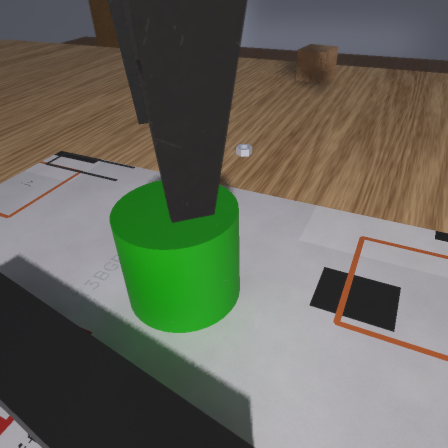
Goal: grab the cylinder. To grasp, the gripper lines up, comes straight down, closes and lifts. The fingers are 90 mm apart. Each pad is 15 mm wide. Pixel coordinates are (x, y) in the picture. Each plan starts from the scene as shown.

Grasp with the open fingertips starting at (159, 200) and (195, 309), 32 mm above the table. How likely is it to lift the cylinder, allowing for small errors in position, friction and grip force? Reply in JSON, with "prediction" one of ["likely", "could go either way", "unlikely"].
{"prediction": "likely"}

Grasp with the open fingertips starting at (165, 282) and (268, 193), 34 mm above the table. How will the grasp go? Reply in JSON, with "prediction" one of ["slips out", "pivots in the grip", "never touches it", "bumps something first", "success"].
{"prediction": "bumps something first"}

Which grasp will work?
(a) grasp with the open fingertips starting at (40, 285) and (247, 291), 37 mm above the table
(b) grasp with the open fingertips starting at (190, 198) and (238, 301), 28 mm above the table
(b)

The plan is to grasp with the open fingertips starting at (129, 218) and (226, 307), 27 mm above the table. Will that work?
Yes.

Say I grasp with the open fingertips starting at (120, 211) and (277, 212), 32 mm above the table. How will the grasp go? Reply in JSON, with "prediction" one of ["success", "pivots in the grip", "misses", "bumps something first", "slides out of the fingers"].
{"prediction": "slides out of the fingers"}

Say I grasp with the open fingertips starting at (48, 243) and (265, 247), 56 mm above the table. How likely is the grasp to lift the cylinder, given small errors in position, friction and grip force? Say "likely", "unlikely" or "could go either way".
unlikely

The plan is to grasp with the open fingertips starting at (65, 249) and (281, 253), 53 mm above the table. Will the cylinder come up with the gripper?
No.

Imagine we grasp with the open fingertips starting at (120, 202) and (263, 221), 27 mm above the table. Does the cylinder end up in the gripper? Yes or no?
No

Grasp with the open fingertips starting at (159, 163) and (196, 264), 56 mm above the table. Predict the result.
The fingers miss it, and close on air.

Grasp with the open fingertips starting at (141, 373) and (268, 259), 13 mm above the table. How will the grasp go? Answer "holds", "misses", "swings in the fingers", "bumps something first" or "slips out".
bumps something first
